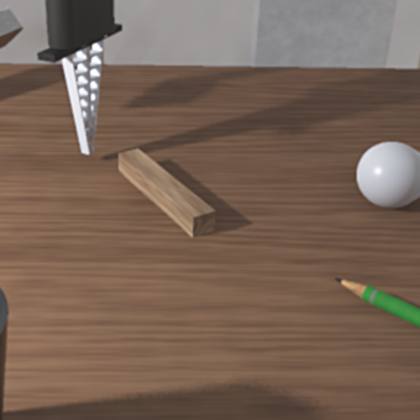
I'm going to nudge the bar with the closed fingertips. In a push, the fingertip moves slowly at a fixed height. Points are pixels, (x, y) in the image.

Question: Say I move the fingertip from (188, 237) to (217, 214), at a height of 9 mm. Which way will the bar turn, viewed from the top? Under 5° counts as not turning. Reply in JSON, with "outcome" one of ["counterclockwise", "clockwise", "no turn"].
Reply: {"outcome": "counterclockwise"}
